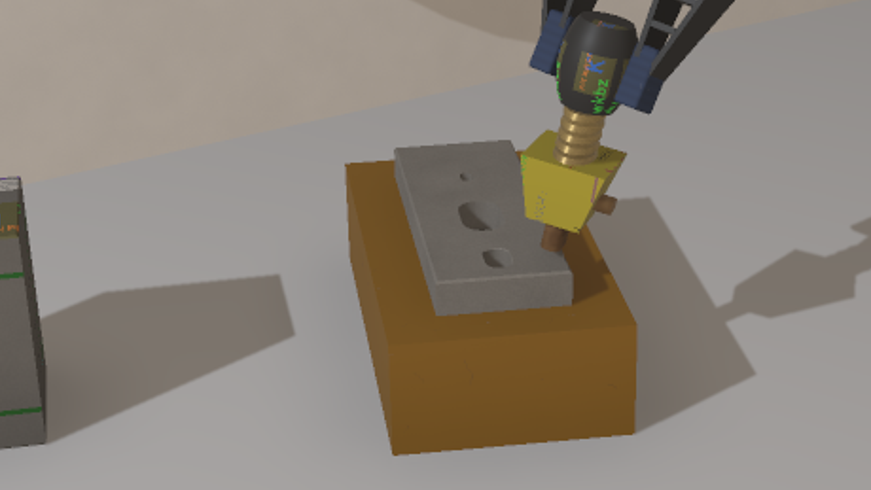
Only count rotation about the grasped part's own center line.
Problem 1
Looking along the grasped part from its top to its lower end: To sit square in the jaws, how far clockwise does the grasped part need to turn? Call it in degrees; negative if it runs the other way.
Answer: 19
